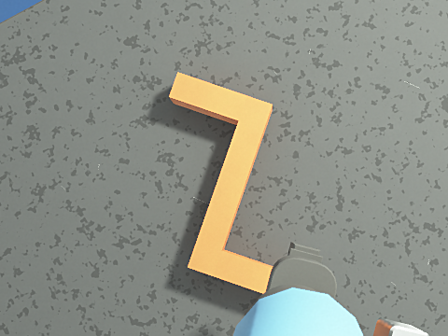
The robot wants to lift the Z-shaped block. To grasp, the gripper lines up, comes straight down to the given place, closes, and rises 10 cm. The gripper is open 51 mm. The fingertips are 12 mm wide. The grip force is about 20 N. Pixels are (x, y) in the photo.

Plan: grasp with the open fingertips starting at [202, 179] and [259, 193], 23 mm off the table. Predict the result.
It's held firmly, and lifts cleanly.
